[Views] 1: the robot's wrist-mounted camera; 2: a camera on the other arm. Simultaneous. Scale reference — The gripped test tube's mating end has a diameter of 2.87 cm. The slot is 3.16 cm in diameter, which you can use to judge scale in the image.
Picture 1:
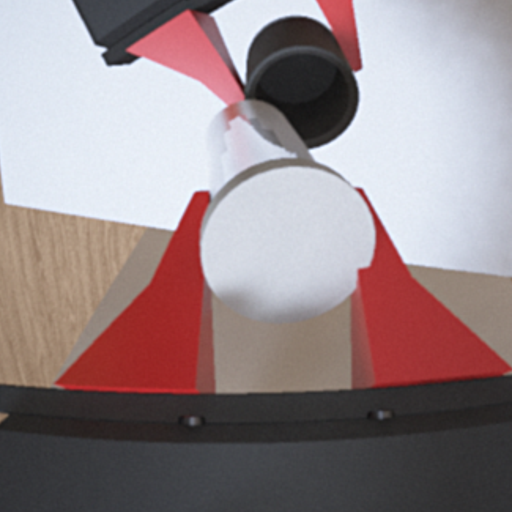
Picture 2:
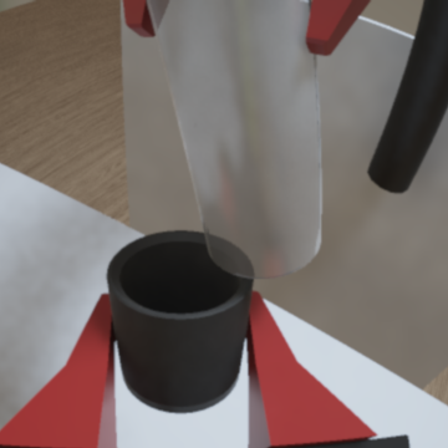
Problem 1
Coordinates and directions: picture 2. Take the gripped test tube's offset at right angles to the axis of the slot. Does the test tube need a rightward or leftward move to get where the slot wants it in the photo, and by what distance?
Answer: Leftward, 20.7 mm
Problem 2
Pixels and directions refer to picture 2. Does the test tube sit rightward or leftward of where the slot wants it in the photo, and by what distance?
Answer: Rightward, 20.7 mm
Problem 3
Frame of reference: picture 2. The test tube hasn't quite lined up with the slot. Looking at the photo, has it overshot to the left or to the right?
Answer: It has overshot to the right.
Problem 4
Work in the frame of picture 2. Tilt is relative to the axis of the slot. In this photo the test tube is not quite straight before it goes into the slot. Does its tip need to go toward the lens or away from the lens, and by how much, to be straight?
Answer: Toward the lens, 9°
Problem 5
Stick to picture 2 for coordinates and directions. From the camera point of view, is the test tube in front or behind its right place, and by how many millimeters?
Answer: Behind, 3.7 mm
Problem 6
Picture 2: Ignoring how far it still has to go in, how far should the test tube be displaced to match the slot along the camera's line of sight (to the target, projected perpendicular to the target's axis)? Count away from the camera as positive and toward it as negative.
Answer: -3.7 mm
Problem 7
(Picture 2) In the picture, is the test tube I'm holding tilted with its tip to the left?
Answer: No
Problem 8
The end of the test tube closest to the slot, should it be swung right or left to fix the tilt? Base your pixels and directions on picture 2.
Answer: It should be swung left.
